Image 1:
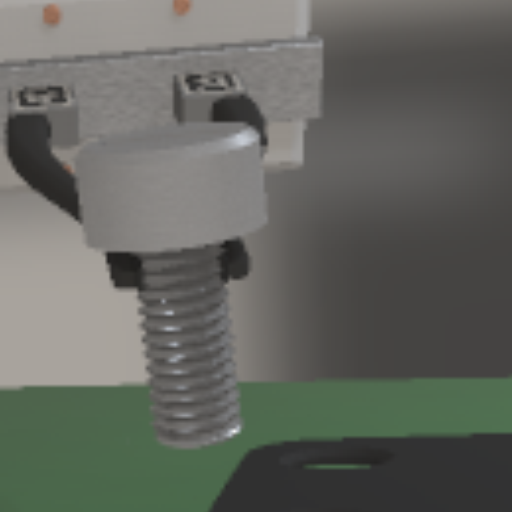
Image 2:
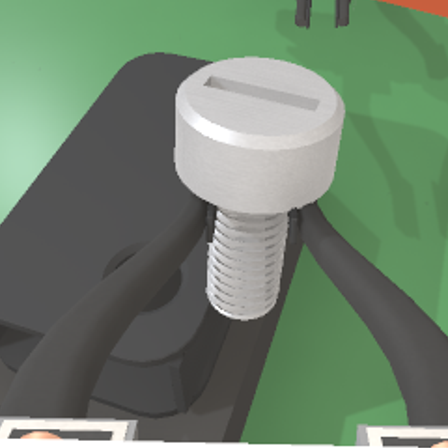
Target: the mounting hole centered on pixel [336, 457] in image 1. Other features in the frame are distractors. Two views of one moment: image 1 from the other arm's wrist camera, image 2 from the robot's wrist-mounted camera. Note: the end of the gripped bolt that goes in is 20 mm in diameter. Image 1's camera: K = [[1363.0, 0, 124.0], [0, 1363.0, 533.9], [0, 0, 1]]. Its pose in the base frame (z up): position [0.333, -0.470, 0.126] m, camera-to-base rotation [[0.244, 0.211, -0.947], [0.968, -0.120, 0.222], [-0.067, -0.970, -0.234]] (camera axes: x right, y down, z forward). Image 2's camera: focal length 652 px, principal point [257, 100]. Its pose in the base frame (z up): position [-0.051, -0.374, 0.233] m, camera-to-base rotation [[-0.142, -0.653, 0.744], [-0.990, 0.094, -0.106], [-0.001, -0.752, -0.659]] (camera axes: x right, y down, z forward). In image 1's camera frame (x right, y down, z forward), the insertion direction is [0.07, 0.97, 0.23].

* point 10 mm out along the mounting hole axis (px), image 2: [141, 255]
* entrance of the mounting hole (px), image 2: [145, 276]
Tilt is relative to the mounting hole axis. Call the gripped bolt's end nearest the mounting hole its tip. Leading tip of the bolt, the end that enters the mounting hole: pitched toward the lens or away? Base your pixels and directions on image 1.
Away
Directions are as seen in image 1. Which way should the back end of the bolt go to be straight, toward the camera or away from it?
Away from the camera, by 11°.
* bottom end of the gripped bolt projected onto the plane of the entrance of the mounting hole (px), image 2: [242, 305]
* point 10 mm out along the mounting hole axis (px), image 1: [335, 412]
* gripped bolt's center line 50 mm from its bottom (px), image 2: [256, 143]
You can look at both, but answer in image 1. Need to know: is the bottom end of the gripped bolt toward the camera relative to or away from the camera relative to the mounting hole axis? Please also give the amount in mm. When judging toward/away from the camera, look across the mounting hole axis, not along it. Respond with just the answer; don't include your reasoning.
away, 3.7 mm
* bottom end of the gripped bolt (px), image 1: [198, 433]
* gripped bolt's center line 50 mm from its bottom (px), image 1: [172, 205]
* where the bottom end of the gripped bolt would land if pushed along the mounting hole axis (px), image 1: [199, 461]
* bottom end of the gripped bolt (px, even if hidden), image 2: [242, 292]
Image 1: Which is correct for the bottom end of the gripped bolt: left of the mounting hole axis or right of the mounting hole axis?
left
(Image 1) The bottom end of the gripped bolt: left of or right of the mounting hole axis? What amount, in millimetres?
left, 29.8 mm
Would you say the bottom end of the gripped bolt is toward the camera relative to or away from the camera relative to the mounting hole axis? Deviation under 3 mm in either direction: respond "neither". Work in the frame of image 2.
toward
